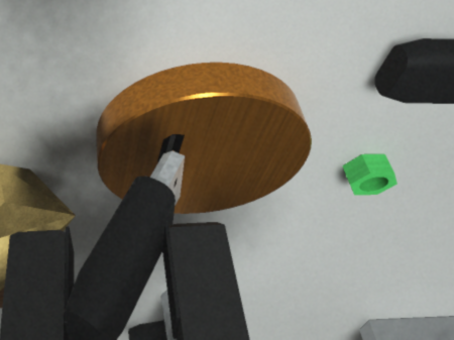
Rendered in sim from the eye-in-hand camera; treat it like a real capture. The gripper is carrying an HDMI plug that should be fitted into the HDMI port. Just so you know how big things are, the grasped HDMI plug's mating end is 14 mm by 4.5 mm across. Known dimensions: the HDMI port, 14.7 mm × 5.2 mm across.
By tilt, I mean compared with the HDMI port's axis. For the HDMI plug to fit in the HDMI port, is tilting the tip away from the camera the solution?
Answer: No
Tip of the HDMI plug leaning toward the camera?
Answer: No
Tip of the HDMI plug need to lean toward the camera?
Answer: Yes
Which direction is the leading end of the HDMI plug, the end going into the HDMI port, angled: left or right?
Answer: right
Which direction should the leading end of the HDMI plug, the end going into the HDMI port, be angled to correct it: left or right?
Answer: left
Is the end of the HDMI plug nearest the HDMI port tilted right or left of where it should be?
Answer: right
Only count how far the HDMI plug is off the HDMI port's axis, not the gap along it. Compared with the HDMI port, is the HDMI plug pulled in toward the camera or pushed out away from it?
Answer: Pulled in
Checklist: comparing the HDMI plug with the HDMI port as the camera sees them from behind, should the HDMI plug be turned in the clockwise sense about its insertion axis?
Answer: Yes
